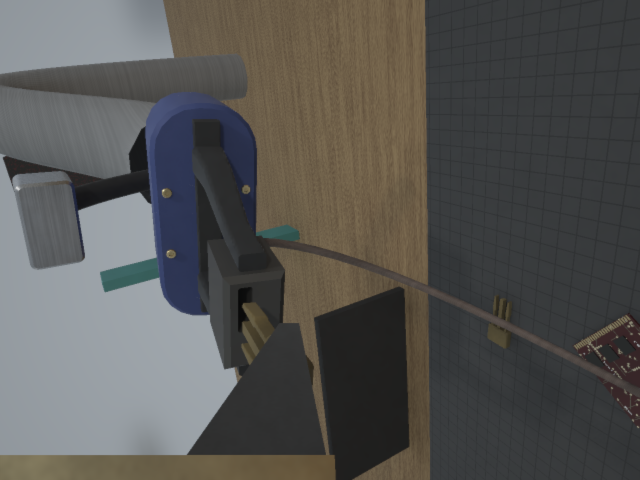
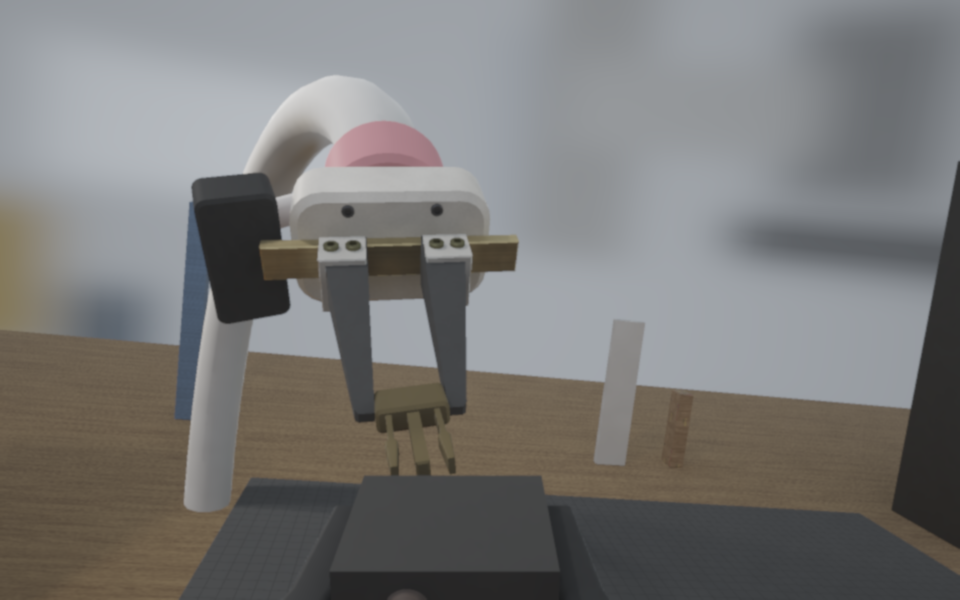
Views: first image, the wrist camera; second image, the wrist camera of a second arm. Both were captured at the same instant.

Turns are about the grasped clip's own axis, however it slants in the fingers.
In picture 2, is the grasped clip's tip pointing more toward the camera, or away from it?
toward

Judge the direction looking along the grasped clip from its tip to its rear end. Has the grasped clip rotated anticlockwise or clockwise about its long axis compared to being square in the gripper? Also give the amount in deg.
4° anticlockwise
